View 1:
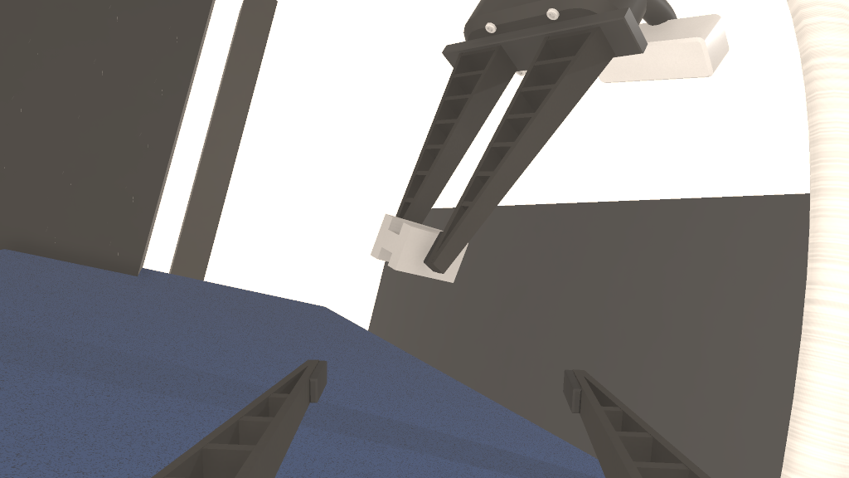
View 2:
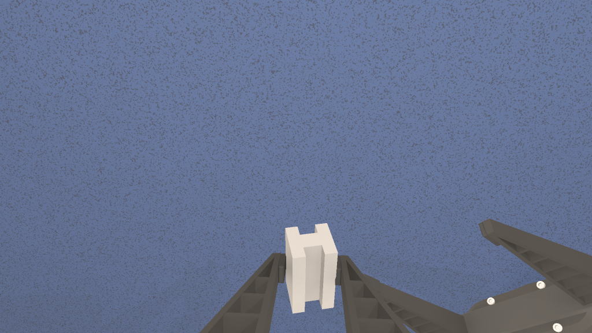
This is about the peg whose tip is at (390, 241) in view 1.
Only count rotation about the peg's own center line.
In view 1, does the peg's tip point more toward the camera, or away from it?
toward

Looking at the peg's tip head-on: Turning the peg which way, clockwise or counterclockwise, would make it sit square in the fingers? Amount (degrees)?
counterclockwise, 13°
